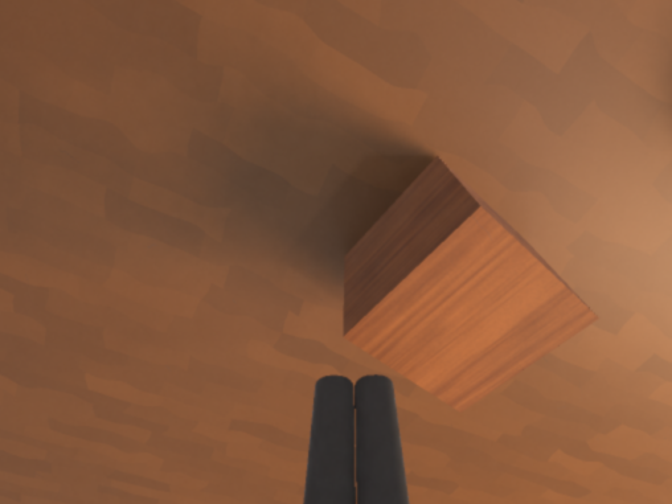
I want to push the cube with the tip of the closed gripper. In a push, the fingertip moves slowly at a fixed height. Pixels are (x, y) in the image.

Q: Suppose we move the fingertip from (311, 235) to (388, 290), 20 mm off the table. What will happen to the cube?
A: It slides, and turns counterclockwise by about 30° (seen from above).
